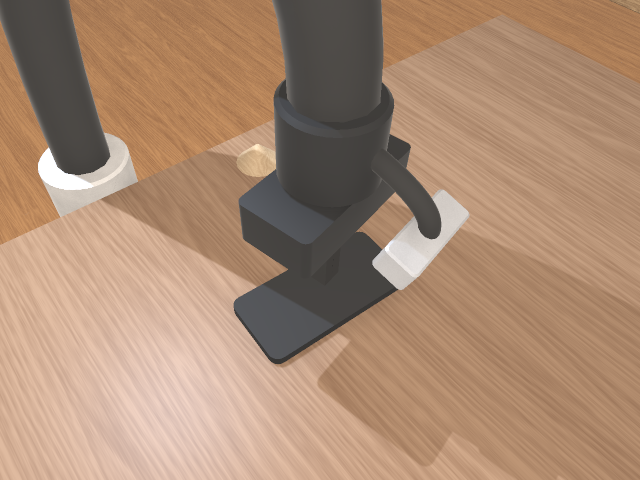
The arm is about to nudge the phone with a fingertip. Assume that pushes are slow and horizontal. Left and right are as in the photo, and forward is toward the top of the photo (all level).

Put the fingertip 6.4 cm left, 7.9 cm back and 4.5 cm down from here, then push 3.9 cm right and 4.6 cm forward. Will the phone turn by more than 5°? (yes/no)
no
